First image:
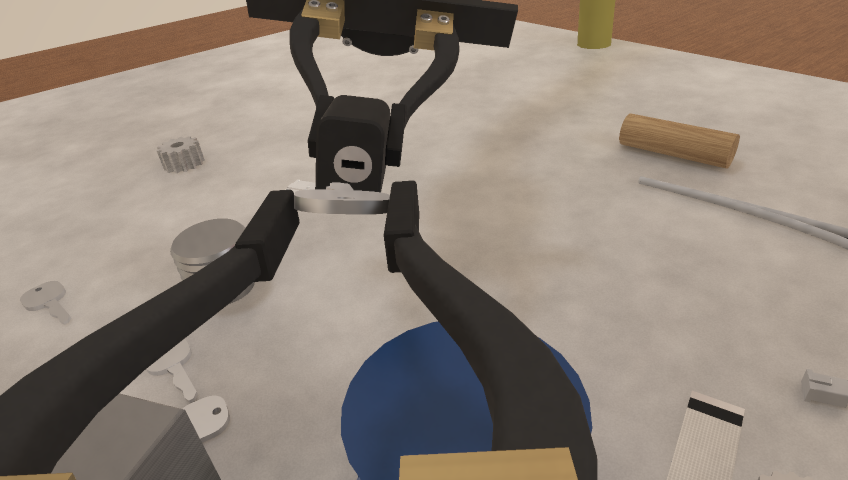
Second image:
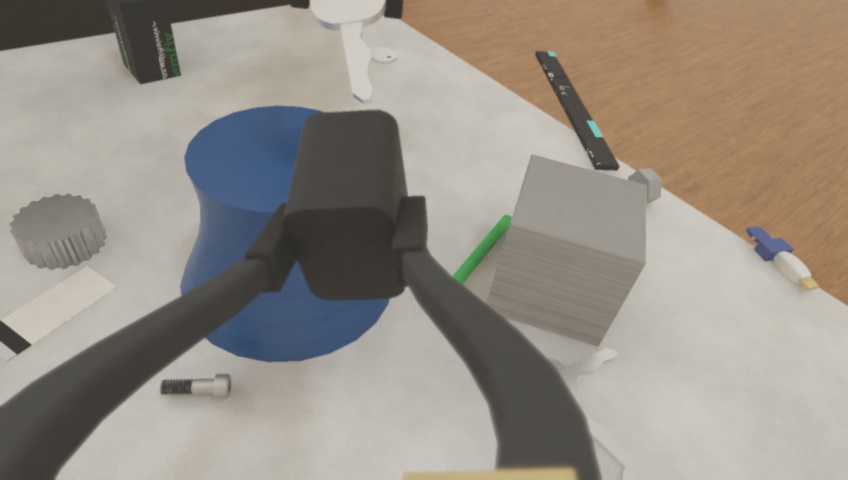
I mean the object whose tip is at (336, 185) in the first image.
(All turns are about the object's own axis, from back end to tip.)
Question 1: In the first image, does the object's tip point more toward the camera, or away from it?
Away
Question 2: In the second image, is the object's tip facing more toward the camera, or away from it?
Toward
